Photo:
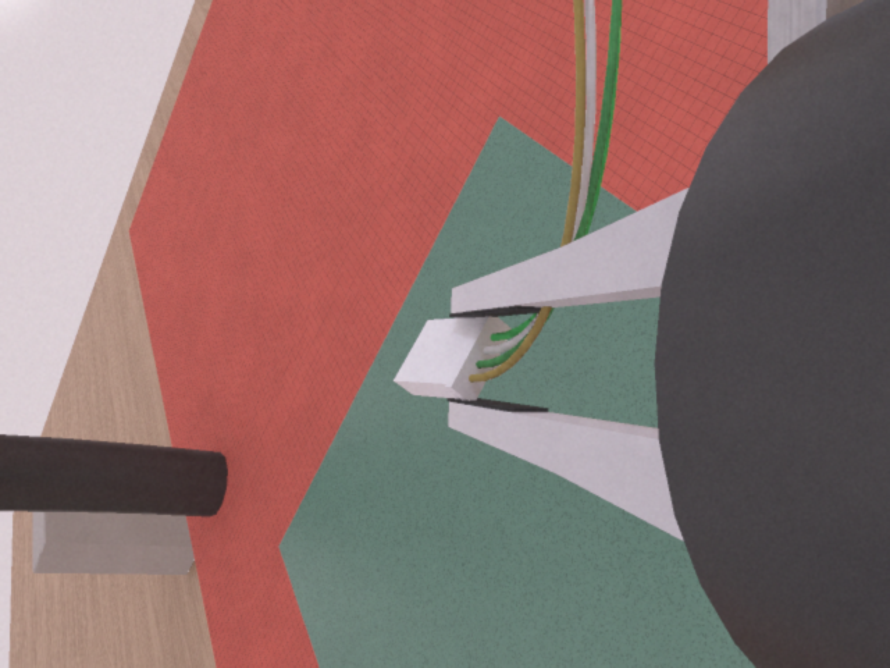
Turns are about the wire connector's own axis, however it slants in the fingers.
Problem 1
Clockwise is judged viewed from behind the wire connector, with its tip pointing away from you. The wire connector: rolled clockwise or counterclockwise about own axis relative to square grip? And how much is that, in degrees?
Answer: 31.9° clockwise
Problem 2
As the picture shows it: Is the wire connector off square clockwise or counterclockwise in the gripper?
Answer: Clockwise
